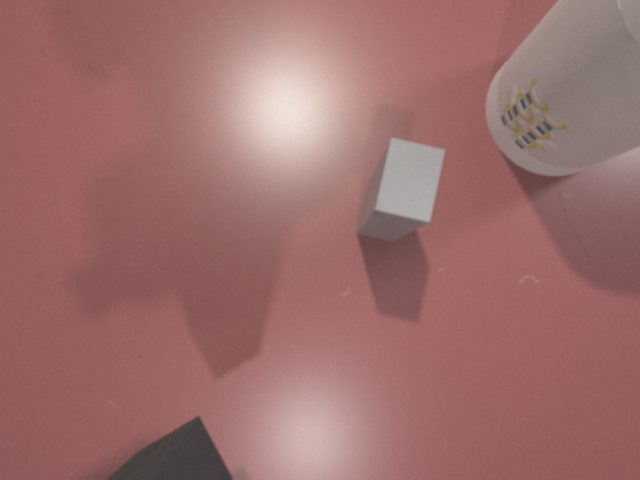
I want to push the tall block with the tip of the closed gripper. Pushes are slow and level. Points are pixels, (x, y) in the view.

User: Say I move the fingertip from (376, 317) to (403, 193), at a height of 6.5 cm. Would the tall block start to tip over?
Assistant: Yes.
